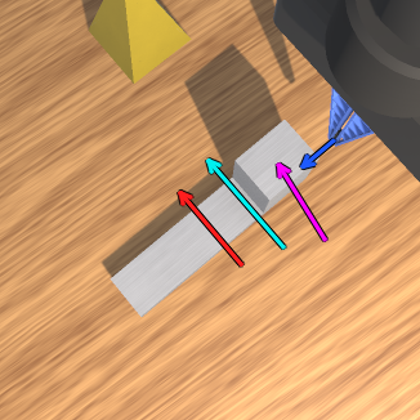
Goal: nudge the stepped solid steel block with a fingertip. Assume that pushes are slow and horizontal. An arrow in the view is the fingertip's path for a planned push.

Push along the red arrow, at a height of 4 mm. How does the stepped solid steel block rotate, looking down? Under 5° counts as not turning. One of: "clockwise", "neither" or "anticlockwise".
clockwise
